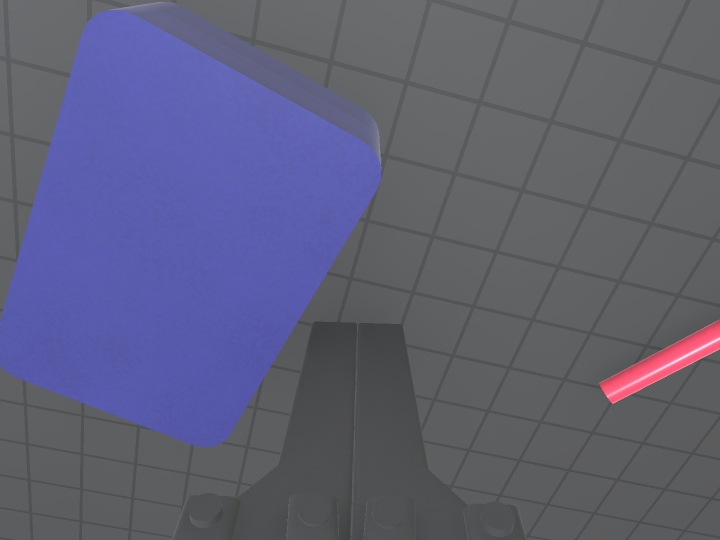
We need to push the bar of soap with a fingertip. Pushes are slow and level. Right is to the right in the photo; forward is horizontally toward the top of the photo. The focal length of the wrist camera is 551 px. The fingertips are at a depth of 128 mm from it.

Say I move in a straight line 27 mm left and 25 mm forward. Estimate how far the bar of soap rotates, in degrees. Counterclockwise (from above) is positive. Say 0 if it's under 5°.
0

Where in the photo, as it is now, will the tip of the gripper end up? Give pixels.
(228, 269)

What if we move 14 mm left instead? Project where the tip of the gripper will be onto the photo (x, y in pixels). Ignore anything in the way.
(294, 364)
